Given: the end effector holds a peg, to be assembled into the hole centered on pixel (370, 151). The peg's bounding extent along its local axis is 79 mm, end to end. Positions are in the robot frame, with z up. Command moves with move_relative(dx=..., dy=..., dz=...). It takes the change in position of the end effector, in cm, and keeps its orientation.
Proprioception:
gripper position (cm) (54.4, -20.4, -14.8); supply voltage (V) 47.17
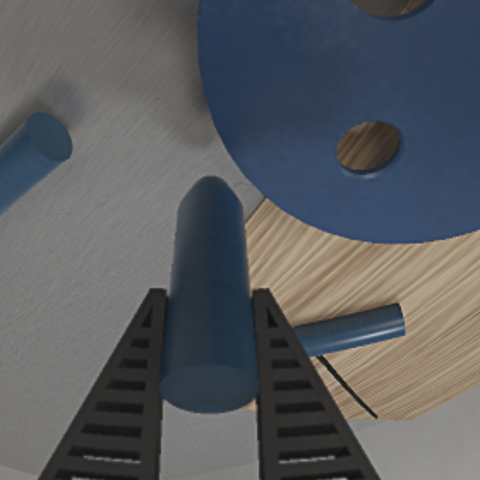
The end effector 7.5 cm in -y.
move_relative(dx=0.0, dy=-7.5, dz=0.0)

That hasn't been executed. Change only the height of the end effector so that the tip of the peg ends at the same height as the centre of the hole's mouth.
move_relative(dx=0.0, dy=0.0, dz=-0.3)
